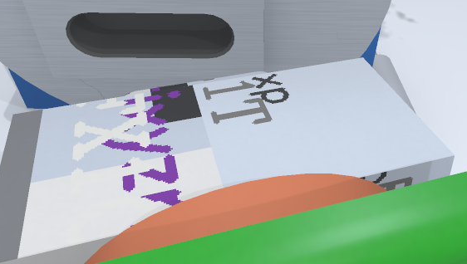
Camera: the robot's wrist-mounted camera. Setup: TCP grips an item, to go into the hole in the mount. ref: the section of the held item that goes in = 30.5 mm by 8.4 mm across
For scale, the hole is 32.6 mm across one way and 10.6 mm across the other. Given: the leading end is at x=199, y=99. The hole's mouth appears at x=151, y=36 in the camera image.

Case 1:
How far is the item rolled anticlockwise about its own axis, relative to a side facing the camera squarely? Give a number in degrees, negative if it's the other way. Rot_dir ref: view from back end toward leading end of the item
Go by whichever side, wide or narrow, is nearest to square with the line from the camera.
-10
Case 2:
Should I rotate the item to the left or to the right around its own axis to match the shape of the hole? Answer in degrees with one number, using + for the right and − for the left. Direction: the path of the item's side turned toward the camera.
-1
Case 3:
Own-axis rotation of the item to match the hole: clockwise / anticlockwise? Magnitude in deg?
1° anticlockwise
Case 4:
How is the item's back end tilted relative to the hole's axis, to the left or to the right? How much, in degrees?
13° right
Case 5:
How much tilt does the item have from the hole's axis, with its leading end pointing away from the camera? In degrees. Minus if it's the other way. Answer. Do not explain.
+16
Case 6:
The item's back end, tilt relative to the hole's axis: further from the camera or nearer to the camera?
nearer
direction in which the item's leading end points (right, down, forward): [-0.31, -0.49, 0.82]
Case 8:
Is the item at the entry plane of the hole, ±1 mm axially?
no
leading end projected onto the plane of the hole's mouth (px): x=208, y=37
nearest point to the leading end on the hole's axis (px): x=133, y=99
